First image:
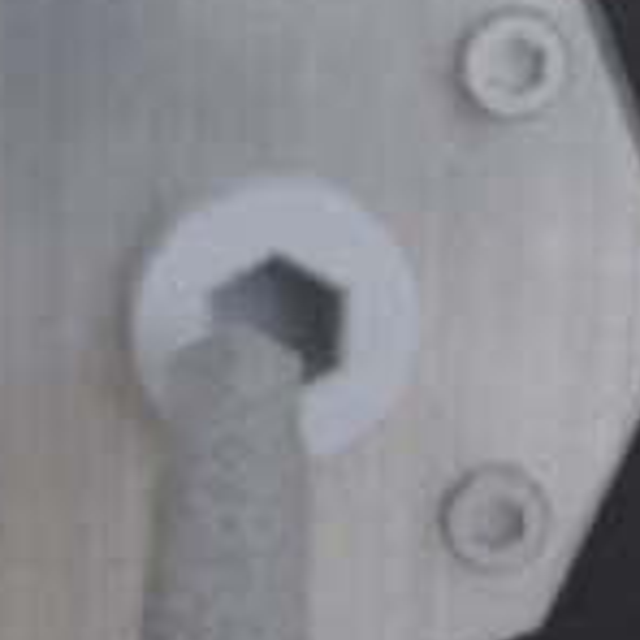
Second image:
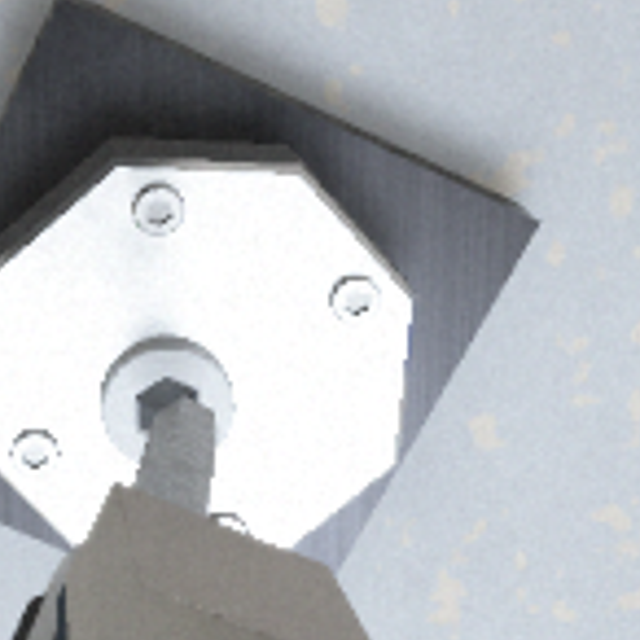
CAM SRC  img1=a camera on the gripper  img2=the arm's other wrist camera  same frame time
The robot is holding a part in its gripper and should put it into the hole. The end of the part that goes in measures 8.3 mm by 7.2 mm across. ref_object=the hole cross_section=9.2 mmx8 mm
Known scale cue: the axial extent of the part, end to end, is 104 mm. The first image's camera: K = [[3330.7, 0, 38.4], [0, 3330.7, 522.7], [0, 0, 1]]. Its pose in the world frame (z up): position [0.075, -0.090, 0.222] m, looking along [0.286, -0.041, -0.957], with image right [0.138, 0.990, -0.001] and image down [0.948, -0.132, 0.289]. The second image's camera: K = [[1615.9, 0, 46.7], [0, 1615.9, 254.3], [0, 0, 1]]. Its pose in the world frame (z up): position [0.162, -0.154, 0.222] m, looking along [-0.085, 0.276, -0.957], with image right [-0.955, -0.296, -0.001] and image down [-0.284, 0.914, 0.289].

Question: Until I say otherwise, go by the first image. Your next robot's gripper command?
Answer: Tilt the part's rear end 4 deg right and 11 deg toward the top of the picture, pivoting on its tip. Shift the part 3.1 mm right. Then guide it straight in.
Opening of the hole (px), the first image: [275, 333]
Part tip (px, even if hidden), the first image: [235, 384]
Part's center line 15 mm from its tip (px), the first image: [230, 506]
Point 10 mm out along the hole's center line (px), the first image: [286, 373]
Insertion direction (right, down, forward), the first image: [0.00, -0.29, 0.96]
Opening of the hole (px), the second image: [168, 410]
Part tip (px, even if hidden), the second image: [186, 428]
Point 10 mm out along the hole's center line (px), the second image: [174, 441]
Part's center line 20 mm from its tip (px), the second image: [175, 473]
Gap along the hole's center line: 12.4 mm
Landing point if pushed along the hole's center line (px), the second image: [179, 390]
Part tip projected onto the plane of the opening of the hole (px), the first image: [224, 332]
